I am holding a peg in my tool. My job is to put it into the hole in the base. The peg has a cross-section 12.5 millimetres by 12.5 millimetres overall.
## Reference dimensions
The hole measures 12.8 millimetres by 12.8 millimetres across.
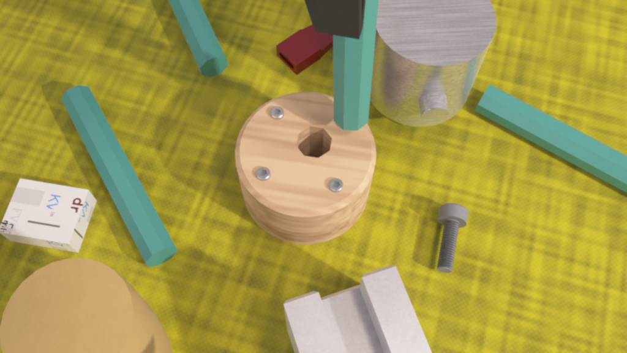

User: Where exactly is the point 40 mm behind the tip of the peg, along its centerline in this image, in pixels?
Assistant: (353, 47)
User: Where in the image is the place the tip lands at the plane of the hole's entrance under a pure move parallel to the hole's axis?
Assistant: (349, 127)
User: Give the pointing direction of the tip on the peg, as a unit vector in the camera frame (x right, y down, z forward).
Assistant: [0.03, 0.44, 0.90]
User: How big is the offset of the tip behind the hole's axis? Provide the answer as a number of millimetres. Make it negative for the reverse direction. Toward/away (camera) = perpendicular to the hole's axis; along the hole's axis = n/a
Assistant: 7
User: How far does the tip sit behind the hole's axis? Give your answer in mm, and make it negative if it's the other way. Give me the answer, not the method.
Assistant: 7
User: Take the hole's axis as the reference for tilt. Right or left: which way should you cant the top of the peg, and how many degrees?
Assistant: Right, 3 degrees
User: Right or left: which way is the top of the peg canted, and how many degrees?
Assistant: Left, 3 degrees
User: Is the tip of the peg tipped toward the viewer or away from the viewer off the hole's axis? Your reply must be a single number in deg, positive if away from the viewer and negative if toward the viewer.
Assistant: 0
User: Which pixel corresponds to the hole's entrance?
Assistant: (314, 141)
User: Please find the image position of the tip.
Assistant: (351, 115)
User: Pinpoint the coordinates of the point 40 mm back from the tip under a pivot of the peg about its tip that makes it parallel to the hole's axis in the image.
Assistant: (359, 48)
